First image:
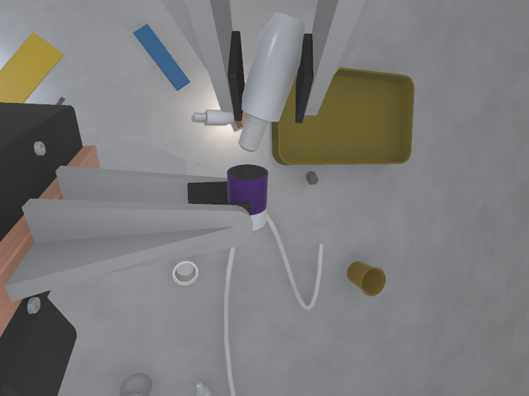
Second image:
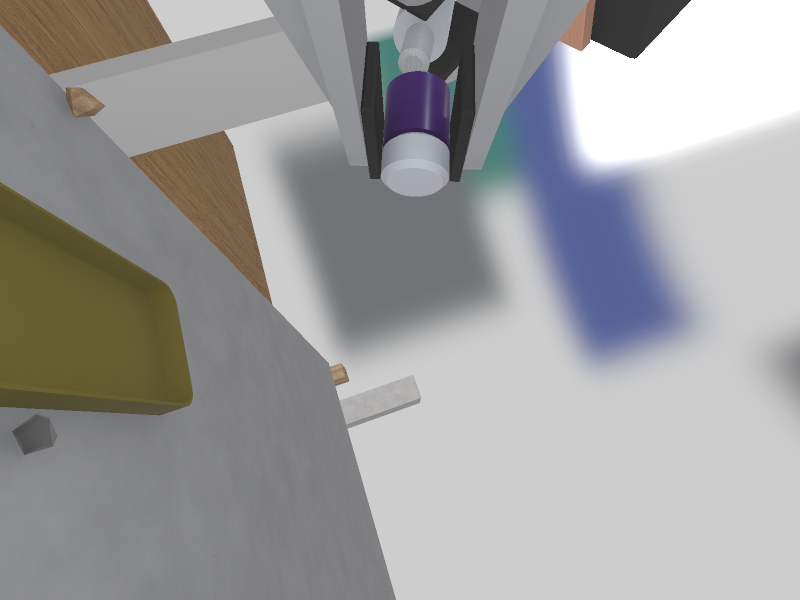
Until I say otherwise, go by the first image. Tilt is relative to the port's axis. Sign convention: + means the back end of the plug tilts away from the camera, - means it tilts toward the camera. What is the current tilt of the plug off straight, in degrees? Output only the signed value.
-3
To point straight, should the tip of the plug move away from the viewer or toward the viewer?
toward
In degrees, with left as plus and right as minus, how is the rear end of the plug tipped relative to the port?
-17°
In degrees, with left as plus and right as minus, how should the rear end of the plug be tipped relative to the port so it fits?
+17°
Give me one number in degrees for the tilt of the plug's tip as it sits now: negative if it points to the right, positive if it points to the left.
+17°
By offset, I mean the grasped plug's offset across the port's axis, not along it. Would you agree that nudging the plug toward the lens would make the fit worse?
No
